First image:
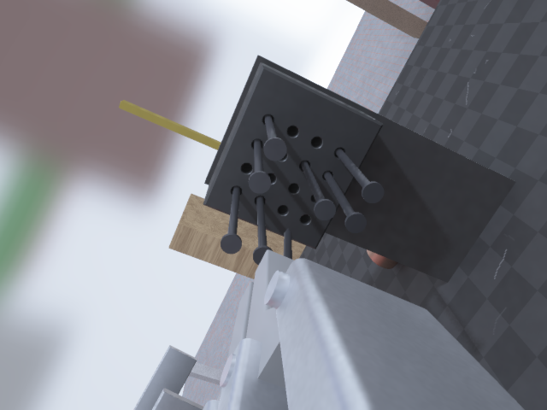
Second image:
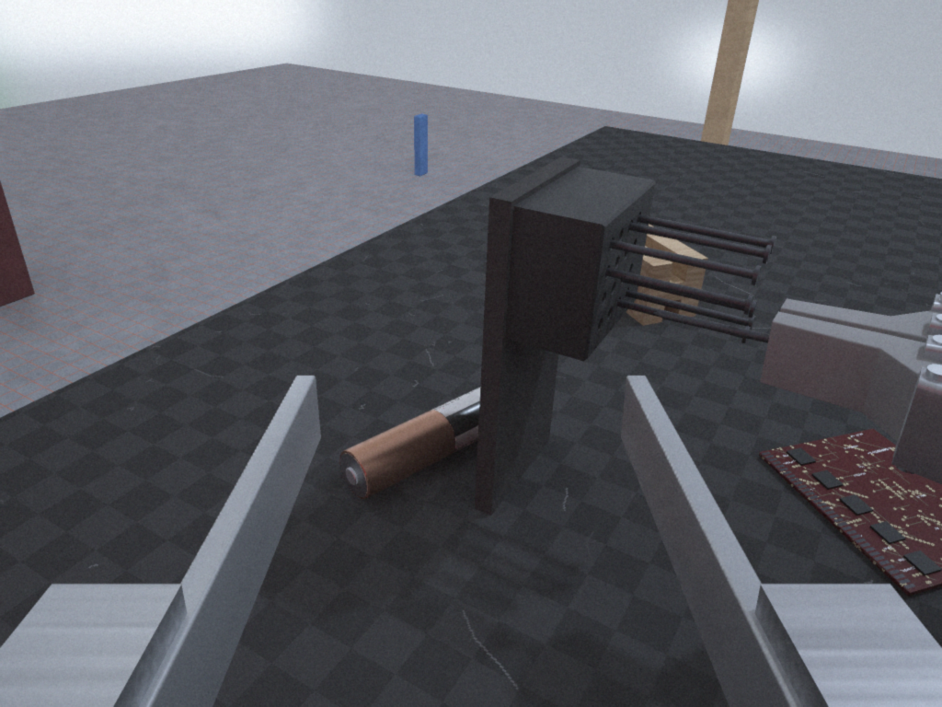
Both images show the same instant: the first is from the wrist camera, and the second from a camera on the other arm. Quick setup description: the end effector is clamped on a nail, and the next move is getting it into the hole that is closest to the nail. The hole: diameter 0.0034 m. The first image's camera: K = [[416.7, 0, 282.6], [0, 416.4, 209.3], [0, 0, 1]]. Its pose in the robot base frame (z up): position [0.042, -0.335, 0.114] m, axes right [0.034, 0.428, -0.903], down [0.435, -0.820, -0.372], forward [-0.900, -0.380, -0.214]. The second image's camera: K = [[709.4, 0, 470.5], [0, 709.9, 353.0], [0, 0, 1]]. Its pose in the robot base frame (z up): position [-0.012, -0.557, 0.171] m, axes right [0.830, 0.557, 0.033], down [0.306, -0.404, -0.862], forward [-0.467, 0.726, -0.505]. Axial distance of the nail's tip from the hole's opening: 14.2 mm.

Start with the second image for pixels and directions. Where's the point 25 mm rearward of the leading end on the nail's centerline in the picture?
(747, 334)
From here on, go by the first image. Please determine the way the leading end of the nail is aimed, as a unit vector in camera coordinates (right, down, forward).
[0.02, -0.40, 0.92]
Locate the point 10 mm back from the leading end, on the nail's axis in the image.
(287, 245)
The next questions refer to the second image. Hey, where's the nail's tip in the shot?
(653, 312)
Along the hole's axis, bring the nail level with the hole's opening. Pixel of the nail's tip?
(603, 300)
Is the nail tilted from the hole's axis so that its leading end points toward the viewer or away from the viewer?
away
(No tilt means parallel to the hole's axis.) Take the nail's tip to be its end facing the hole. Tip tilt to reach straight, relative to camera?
5.3° toward the camera.
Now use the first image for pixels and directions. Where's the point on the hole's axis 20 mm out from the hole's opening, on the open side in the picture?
(288, 236)
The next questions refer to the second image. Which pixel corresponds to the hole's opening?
(603, 298)
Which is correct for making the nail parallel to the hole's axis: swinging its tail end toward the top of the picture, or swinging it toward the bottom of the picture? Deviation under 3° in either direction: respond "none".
none
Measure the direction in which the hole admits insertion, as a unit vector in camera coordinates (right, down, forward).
[-0.87, -0.27, 0.40]
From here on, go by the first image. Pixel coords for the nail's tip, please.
(288, 228)
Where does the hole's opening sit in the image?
(283, 210)
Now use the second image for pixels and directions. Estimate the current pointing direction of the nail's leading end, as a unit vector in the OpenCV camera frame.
[-0.84, -0.25, 0.49]
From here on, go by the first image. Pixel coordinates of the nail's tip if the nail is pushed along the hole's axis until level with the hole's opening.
(284, 211)
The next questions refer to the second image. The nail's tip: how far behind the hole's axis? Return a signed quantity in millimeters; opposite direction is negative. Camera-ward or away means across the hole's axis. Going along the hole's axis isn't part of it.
0.2
